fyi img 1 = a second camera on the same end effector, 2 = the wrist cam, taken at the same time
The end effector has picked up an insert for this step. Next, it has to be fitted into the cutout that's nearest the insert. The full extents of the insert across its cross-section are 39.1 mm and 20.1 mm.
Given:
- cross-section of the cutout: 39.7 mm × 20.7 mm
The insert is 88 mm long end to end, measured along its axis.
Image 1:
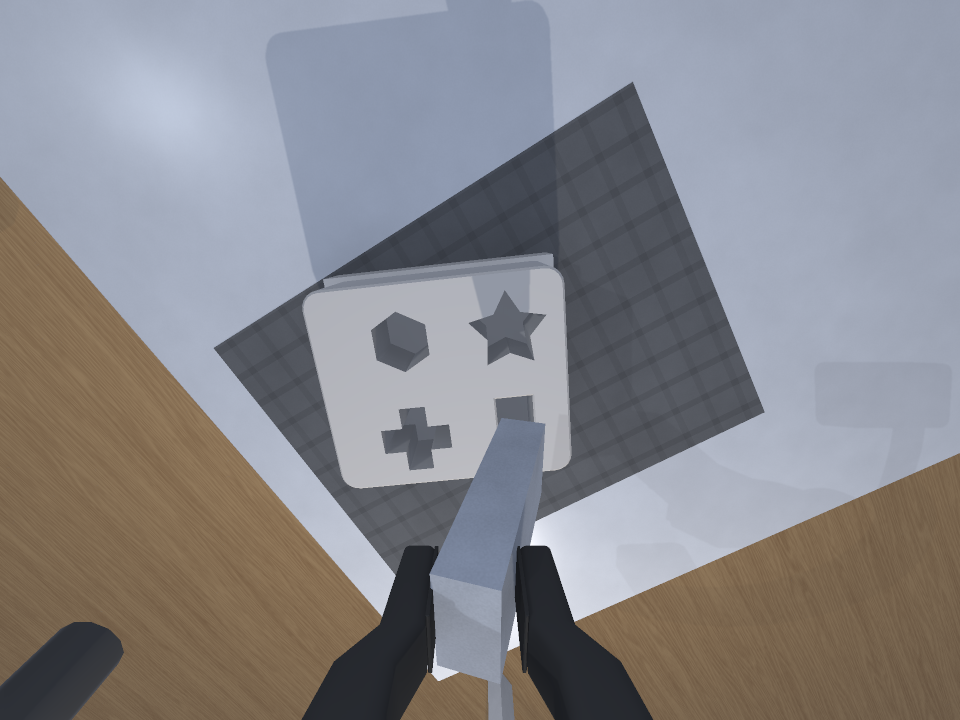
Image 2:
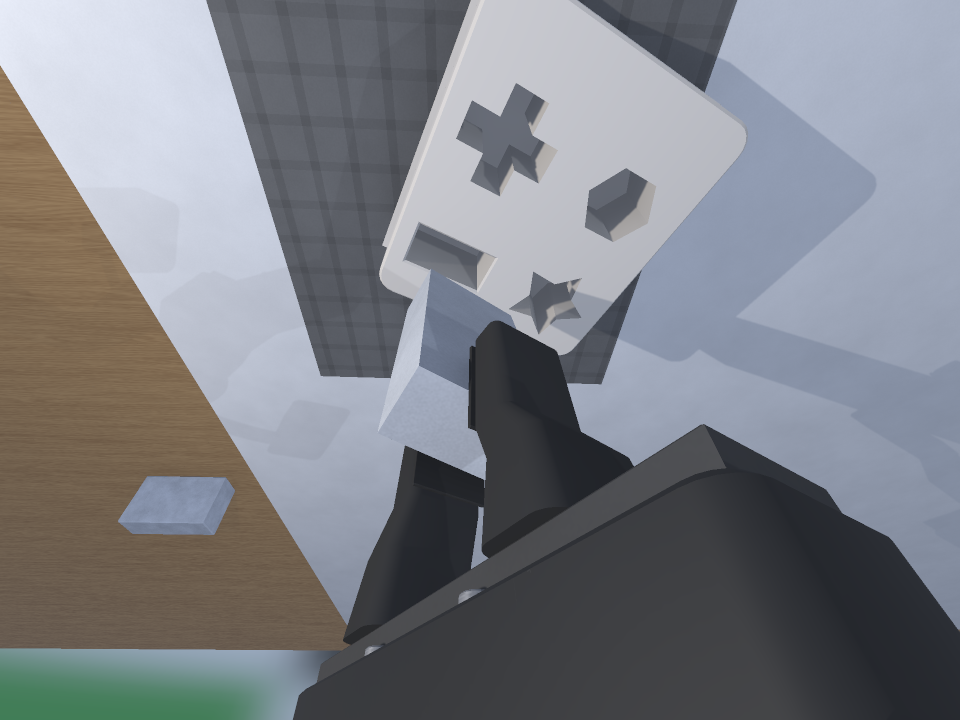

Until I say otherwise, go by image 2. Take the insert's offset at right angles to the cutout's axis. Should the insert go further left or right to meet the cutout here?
left
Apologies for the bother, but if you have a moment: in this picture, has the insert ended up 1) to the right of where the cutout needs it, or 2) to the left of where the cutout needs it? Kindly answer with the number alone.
1
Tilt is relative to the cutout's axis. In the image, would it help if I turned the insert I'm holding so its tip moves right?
Yes
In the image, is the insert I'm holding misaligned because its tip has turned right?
No
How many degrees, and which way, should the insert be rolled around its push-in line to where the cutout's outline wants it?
6° counterclockwise.
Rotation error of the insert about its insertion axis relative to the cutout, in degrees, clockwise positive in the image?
+6
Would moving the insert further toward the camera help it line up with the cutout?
Yes
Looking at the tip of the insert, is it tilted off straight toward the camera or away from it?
Away
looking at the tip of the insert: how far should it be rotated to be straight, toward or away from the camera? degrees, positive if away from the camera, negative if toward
-17°
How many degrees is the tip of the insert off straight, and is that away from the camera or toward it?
17°, away from the camera
